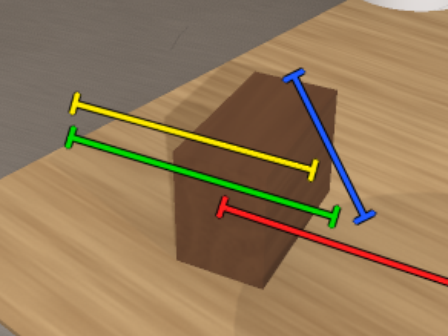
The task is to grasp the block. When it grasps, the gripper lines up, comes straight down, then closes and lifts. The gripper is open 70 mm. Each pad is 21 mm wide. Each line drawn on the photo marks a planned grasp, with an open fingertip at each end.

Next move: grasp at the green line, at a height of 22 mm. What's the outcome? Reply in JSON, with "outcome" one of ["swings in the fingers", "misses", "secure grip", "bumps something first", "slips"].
{"outcome": "secure grip"}
